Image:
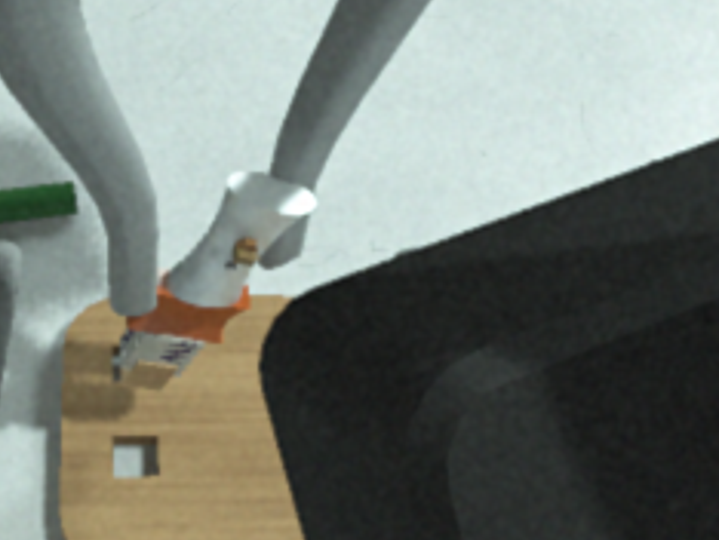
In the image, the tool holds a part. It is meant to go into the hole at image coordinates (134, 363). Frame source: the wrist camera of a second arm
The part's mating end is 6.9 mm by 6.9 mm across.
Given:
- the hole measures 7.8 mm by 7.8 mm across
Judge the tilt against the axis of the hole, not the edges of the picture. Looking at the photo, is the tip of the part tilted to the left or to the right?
To the left.

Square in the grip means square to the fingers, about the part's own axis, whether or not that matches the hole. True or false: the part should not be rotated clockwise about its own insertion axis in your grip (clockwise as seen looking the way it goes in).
True

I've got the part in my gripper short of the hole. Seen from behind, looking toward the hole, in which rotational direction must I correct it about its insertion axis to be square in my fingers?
Counter-clockwise

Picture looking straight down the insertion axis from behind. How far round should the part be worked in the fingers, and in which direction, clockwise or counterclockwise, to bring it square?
20.9° counterclockwise

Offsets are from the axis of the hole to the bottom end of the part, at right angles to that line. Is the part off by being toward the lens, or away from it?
Toward the lens, 8.9 mm.

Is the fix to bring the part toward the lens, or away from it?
Away from the lens, 8.9 mm.

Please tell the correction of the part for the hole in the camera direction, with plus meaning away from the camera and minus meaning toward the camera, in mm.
+8.9 mm
